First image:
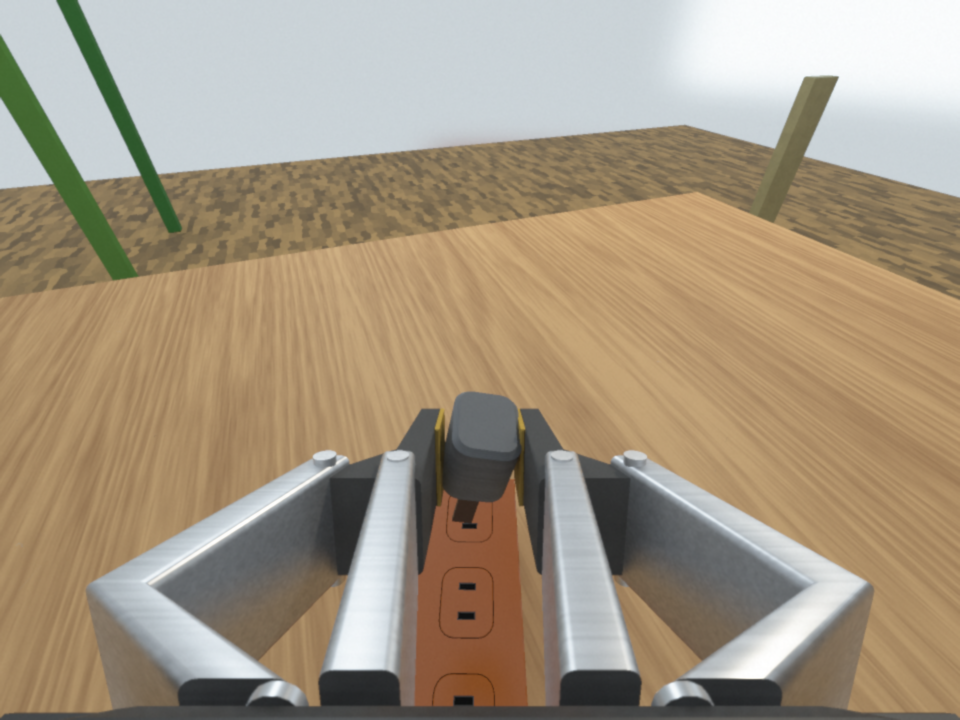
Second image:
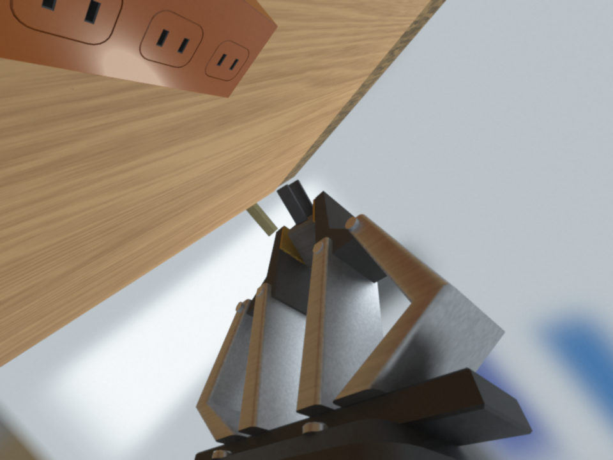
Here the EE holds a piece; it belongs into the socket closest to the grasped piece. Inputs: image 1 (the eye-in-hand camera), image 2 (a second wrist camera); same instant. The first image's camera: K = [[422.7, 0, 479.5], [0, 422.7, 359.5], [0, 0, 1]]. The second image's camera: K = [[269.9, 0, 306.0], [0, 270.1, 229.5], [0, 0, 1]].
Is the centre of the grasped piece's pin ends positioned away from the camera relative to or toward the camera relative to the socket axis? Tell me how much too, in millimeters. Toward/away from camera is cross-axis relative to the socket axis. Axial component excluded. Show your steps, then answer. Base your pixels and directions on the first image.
The first image: leading end at (462, 503), socket at (466, 600)
The second image: leading end at (287, 184), socket at (173, 42)
Let g be the gap along the axis, d the offset away from the first image's camera, and s the offset to the right in the first image
s ≈ 0.0 mm
In the first image it looks 28.0 mm out along the axis: 0.36 g + 0.93 d = 28.0
In the second image it looks 66.4 mm out along the axis: 0.78 g + 0.54 d + 0.31 s = 66.4
Solving: g = 87.8 mm, d = -3.9 mm
Answer: 3.9 mm toward

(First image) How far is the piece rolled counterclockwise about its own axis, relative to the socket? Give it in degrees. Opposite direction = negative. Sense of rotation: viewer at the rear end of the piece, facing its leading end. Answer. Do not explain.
1

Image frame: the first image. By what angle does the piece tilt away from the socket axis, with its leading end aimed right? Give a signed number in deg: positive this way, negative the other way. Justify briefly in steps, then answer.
Leading end at (462, 503)
30 mm back along its center line: (480, 445)
If it were straight, that would be at (459, 443)
The difference has a component of 20.7 px right
At about 3.52 px/mm, that's 20.7 / 3.52 = 5.9 mm
Its rear end leans asin(5.9 / 30) = 11° that way, so its leading end points left
Answer: -11
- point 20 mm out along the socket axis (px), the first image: (466, 581)
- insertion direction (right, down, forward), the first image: [0.00, 0.77, 0.63]
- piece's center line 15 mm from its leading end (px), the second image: (303, 211)
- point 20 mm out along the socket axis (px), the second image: (200, 74)
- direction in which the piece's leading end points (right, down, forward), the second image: [-0.50, -0.86, -0.13]
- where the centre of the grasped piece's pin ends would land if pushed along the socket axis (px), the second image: (166, 40)
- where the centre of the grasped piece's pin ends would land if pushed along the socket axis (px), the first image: (467, 609)

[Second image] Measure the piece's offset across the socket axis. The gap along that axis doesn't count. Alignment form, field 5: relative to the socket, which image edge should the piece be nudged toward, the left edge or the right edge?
Right edge

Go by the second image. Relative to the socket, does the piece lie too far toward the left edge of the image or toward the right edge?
It lies too far toward the left edge.
